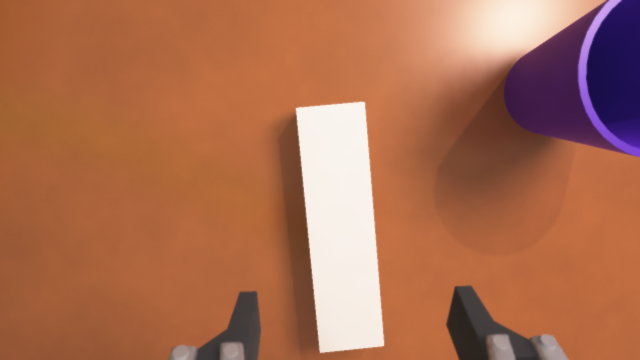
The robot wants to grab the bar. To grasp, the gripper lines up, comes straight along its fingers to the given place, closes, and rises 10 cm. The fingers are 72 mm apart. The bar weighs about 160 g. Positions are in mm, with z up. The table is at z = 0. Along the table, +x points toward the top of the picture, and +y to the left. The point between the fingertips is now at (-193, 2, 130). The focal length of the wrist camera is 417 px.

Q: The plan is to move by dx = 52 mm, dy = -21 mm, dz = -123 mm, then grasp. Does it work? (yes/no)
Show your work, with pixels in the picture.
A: Open fingertips: (311, 156) and (420, 154)
Their height above the table: 7 mm
Way in: a finger hits the bar at (304, 192).
Answer: no

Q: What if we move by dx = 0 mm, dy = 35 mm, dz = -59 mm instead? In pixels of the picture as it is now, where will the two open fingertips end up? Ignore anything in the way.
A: (203, 264) and (343, 260)

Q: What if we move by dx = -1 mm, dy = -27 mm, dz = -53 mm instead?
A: (324, 268) and (466, 264)

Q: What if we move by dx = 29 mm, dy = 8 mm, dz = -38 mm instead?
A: (250, 216) and (407, 213)

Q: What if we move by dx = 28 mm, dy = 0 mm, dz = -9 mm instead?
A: (260, 231) and (444, 227)
